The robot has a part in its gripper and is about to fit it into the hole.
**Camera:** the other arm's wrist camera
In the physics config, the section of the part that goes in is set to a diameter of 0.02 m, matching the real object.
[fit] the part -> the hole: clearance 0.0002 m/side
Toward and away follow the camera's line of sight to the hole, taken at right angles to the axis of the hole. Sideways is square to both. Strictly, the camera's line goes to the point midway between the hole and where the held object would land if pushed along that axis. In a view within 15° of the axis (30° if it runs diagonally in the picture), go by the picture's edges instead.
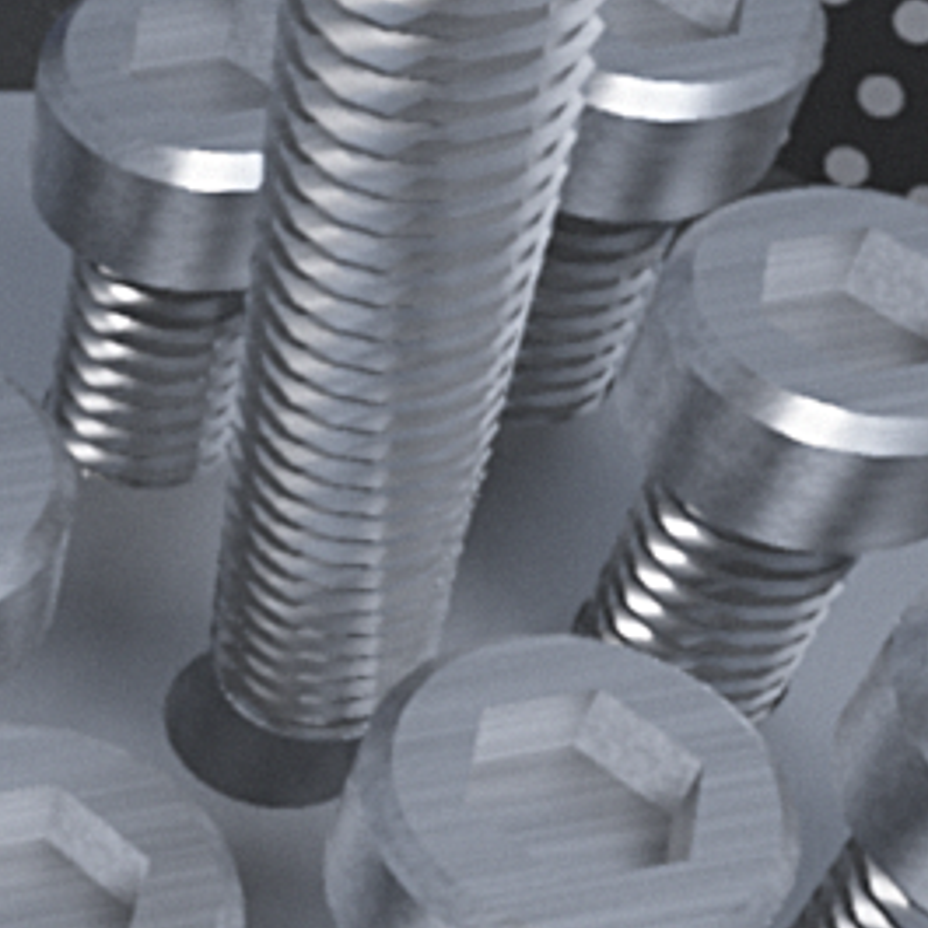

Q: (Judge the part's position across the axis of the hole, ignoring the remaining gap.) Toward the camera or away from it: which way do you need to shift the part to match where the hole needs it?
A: Away

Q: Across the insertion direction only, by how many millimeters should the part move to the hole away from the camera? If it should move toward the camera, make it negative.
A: +3 mm

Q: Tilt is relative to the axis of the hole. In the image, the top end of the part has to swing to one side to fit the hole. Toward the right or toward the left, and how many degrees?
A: Toward the right, 3.9°

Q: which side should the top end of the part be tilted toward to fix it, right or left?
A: right

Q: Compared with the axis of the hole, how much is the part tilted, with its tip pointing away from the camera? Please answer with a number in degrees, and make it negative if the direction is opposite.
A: 9.8

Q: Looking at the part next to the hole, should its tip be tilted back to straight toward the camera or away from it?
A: Its tip should be tilted back toward the camera.
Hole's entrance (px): [271, 722]
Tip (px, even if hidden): [319, 651]
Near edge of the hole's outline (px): [245, 803]
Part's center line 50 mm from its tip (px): [386, 293]
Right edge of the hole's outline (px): [377, 752]

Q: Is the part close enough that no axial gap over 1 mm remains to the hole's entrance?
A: No
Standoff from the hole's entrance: 15 mm
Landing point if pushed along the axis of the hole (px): [287, 749]
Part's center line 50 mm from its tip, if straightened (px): [461, 219]
